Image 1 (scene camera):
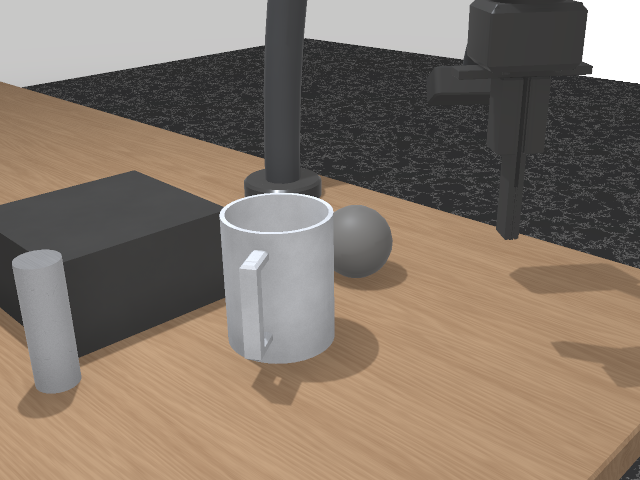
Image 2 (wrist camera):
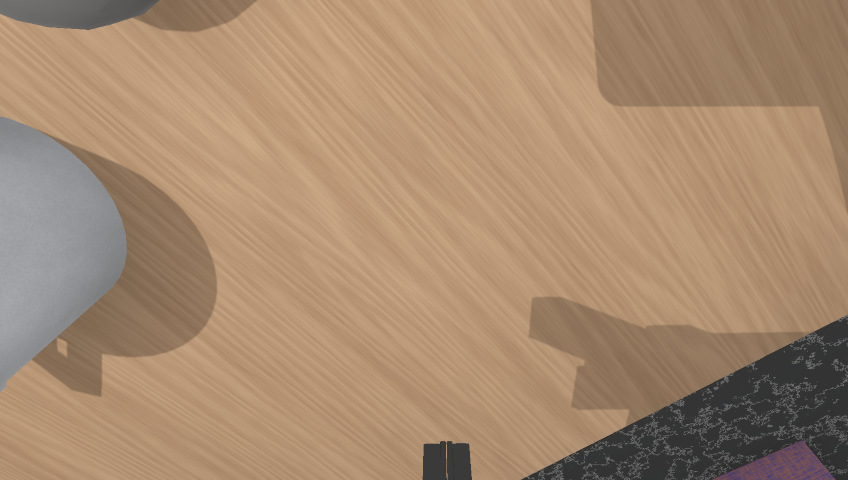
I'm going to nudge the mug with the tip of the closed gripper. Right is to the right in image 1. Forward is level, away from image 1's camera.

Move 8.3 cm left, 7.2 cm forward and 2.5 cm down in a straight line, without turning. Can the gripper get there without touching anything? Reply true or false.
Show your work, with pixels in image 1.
Path of the gripper's tip: (506, 235) to (384, 230)
Height above the table: 8.6 cm to 6.2 cm
Nothing is in the way.
Answer: true
